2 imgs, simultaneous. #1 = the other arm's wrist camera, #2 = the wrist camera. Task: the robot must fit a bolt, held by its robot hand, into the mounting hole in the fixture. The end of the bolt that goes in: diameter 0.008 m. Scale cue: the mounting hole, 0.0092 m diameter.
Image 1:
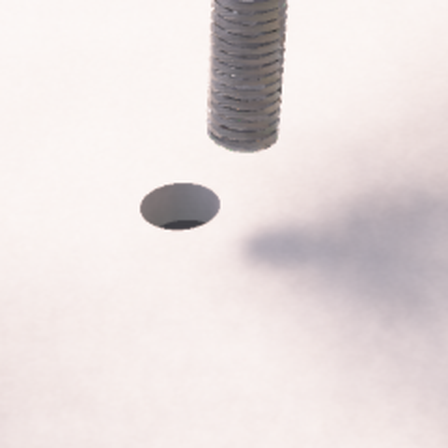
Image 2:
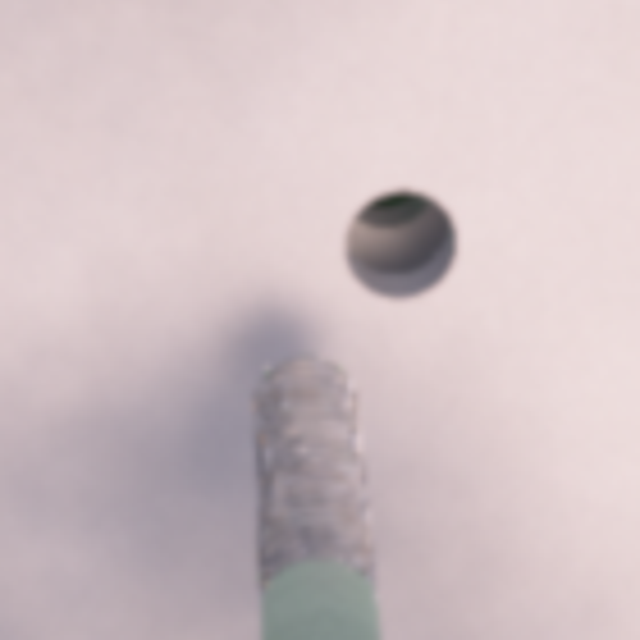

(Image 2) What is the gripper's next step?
Tilt the bolt's back end 7° toward the camera, pivoting on its tip. Move the bolt 0.0091 m right and 0.0054 m toward the camera. Then guide it straight in.
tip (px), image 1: (242, 134)
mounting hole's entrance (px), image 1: (180, 206)
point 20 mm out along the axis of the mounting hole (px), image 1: (162, 55)
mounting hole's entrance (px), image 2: (401, 245)
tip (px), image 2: (304, 396)
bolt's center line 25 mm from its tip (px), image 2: (318, 601)
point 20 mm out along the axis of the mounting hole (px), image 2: (422, 345)
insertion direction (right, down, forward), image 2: [-0.01, -0.56, 0.83]
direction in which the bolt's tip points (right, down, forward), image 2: [-0.02, -0.66, 0.75]
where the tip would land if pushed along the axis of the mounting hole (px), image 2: (299, 324)
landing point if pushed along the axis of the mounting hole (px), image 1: (251, 239)
